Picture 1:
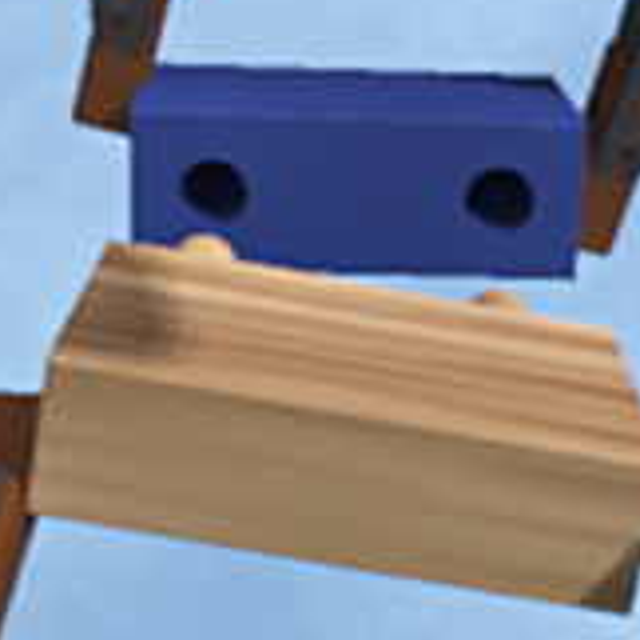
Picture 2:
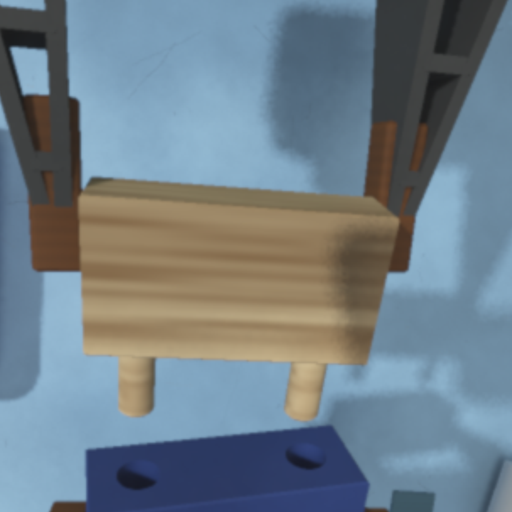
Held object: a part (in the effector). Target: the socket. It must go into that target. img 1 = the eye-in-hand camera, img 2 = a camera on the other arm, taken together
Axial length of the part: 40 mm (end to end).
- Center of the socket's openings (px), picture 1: [356, 197]
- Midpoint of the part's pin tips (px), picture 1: [351, 289]
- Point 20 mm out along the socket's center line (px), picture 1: [362, 264]
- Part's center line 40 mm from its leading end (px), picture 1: [344, 488]
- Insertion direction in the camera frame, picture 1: [-0.03, -0.21, 0.98]
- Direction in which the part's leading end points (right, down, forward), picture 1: [0.01, -0.21, 0.98]
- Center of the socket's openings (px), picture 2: [225, 464]
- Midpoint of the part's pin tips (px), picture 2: [219, 411]
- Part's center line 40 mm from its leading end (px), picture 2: [240, 198]
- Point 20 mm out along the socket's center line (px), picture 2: [231, 369]
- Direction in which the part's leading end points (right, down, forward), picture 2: [-0.09, 0.88, 0.46]
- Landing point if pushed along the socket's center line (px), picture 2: [218, 437]
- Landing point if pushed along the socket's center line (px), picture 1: [349, 268]
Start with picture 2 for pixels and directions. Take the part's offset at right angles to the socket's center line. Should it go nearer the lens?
Yes
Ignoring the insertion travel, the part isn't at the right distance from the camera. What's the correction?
Bring it closer to the camera.
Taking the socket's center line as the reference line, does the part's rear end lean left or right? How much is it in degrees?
Right, 2°
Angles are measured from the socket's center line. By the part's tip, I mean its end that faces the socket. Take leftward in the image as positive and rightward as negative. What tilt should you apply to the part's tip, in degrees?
-2°
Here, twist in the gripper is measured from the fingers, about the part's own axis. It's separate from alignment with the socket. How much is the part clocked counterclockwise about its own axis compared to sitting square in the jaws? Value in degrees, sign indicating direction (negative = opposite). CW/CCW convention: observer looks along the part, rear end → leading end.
-8
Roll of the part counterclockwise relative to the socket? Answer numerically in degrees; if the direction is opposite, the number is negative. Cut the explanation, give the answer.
-8
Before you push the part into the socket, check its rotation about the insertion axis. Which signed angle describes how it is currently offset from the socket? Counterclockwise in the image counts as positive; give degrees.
-8°
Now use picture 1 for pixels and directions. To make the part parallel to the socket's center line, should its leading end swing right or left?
Left
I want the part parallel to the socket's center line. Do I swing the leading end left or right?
Left
